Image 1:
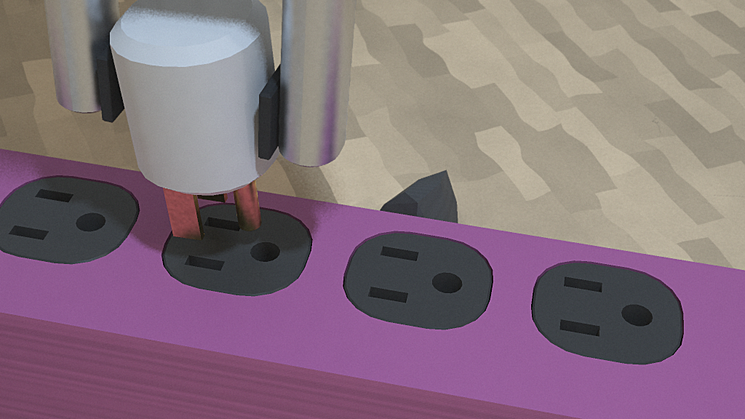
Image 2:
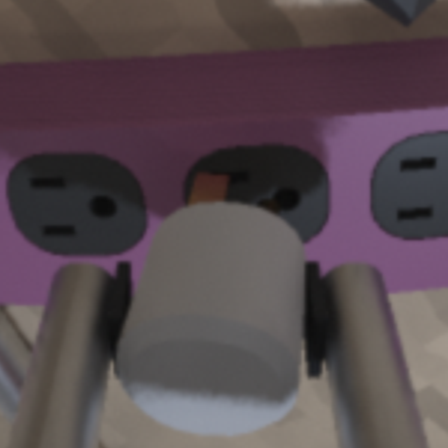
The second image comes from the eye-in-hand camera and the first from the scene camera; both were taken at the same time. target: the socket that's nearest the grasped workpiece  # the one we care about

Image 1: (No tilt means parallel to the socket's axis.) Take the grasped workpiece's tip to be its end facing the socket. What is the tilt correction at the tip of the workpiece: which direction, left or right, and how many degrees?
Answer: Left, 5.4°

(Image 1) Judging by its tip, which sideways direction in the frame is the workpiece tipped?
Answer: Right

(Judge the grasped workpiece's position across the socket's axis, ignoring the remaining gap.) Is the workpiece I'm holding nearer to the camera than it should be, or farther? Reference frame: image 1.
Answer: It's farther than it should be.

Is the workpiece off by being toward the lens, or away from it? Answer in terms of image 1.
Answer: Away from the lens, 4 mm.

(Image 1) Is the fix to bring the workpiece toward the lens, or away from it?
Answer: Toward the lens, 4 mm.

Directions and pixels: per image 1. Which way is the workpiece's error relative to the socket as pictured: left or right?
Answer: Left

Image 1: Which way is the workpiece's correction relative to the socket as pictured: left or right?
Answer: Right

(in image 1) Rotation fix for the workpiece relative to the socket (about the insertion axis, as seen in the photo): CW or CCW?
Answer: CCW
